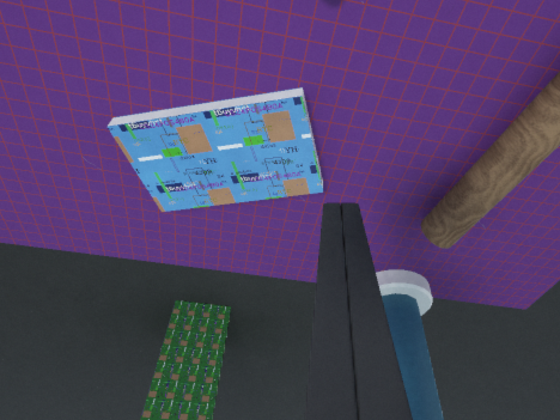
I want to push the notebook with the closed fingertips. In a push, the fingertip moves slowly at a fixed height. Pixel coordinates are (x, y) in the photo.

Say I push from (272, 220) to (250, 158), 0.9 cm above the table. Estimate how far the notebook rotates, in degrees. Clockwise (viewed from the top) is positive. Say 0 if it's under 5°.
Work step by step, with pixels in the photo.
In the photo, it goes mostly up.
The center of mass is at (224, 156).
The push's line passes right of the center of mass.
Pushing up, right of the center of mass, turns it counterclockwise.
Answer: -18
